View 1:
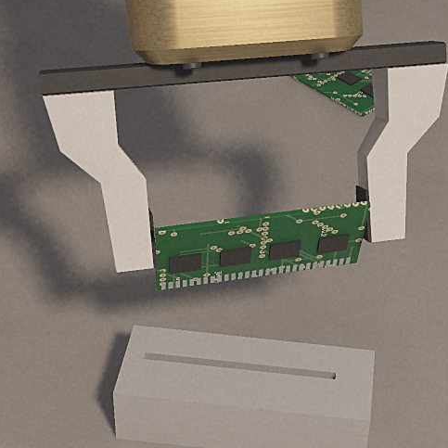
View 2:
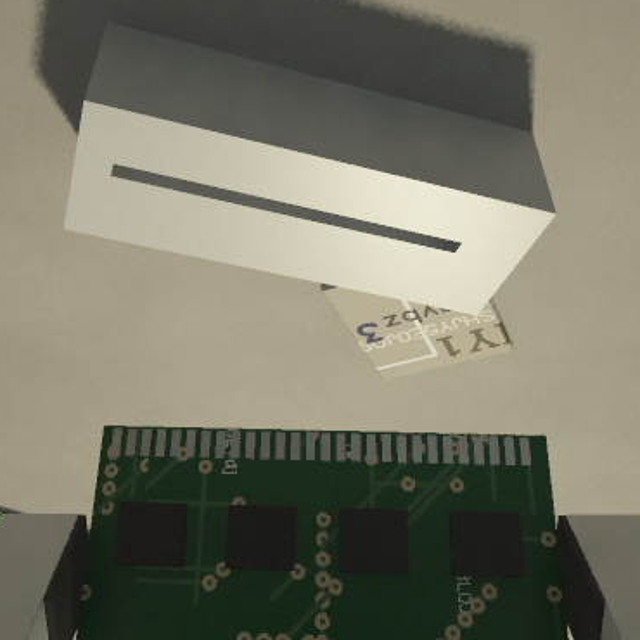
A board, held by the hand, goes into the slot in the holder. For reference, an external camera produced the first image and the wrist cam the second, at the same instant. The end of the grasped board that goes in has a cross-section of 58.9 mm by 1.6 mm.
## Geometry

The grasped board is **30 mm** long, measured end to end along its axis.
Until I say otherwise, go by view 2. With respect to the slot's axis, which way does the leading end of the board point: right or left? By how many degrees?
right, 1 degree

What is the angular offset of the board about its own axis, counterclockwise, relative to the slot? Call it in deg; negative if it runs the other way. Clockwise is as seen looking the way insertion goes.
19

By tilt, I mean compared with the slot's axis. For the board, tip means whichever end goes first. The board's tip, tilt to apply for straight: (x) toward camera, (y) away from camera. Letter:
y

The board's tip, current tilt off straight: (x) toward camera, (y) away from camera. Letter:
x

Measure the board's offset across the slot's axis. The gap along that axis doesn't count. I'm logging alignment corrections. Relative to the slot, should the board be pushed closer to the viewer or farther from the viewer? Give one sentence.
It should be pushed closer to the viewer.

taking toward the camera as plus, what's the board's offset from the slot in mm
-2 mm
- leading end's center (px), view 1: [258, 274]
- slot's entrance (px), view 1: [239, 365]
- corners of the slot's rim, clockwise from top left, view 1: [144, 352], [336, 372], [335, 379], [143, 358]
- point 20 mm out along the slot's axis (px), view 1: [240, 319]
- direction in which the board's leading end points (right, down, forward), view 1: [-0.11, 0.59, 0.80]
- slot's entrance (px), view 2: [292, 210]
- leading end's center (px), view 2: [321, 431]
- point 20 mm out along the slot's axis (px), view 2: [291, 306]
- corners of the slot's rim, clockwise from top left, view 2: [113, 163], [462, 242], [455, 253], [110, 176]
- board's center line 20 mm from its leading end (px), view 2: [319, 594]
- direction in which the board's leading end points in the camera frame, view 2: [0.03, -0.89, 0.45]
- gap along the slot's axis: 40 mm
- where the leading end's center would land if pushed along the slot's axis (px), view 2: [318, 219]
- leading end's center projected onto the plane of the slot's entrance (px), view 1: [254, 368]
